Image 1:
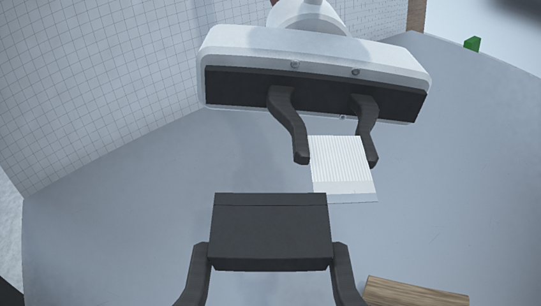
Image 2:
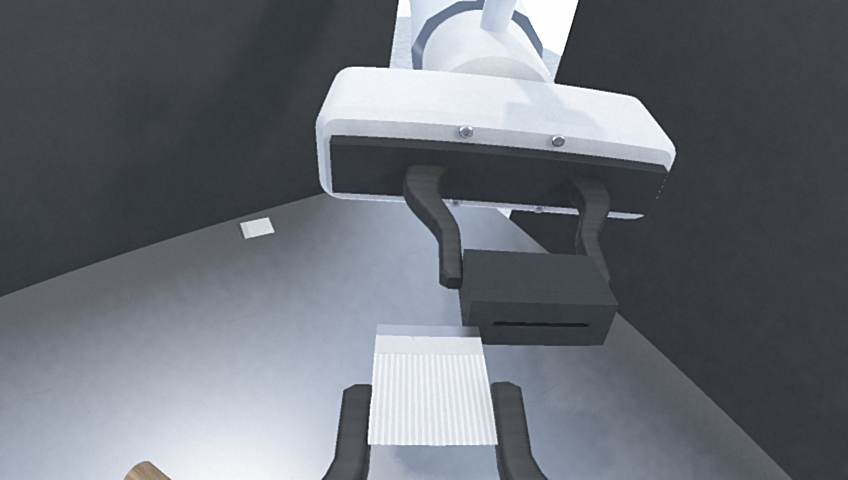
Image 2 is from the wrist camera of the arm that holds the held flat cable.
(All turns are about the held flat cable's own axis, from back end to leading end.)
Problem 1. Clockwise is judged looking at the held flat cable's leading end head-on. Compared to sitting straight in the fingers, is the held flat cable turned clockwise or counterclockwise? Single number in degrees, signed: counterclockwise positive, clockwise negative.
4
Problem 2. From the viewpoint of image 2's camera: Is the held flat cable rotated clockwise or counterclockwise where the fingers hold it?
Clockwise
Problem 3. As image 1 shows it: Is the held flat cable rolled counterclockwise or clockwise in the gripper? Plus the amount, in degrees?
4° counterclockwise
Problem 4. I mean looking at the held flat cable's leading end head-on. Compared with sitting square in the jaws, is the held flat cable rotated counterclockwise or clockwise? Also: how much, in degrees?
4° counterclockwise
